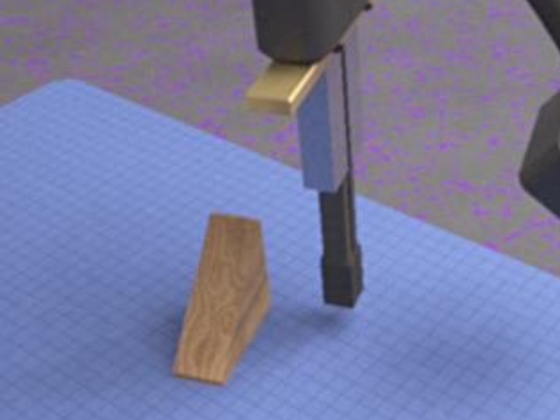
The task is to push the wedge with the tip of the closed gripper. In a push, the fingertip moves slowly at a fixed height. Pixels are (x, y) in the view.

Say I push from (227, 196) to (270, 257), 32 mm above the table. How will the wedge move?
It slides, and turns clockwise by about 25° (seen from above).
